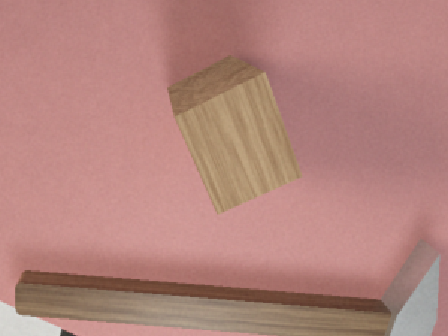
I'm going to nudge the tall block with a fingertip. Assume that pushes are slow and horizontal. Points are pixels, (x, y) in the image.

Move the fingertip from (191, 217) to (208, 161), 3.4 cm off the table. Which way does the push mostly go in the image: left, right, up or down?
up

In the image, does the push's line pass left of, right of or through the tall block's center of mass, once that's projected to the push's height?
Through it

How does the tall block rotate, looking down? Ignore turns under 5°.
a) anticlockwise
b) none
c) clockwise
b
